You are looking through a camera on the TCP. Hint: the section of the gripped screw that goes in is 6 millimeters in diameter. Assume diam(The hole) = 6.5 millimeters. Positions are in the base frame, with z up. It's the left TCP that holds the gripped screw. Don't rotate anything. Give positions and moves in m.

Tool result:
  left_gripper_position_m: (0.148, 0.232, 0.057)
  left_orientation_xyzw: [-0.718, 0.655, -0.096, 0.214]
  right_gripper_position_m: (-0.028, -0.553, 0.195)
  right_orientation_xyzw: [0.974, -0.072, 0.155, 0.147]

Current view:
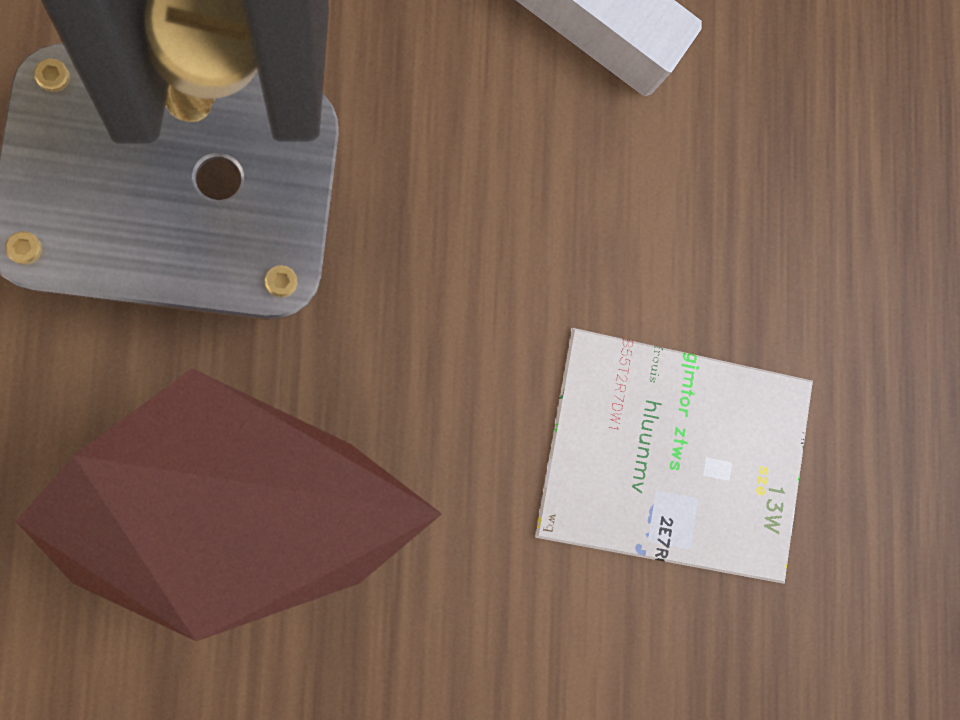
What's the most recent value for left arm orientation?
[-0.718, 0.655, -0.096, 0.214]
